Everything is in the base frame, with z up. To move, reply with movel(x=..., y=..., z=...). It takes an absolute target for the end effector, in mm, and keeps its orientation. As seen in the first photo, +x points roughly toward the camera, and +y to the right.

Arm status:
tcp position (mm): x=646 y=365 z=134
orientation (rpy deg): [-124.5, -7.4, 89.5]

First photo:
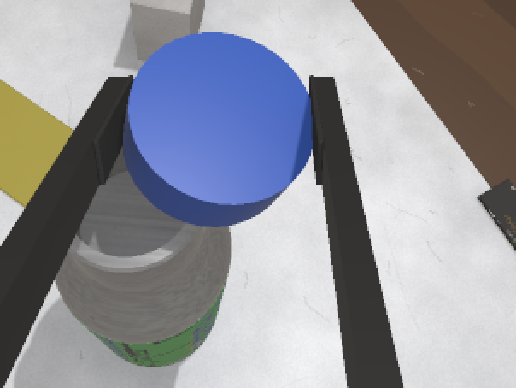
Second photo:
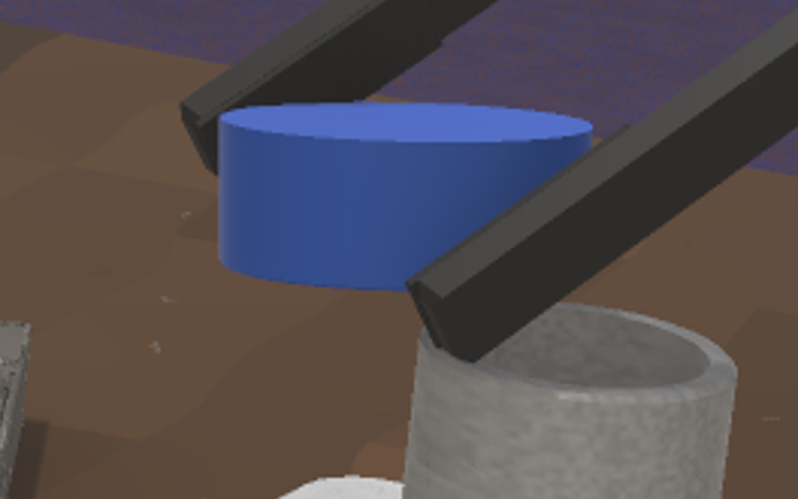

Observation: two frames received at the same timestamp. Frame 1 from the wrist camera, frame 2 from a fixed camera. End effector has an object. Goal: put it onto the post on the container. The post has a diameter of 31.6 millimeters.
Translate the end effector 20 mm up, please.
movel(x=646, y=365, z=154)
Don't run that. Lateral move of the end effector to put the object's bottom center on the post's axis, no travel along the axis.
movel(x=656, y=349, z=134)
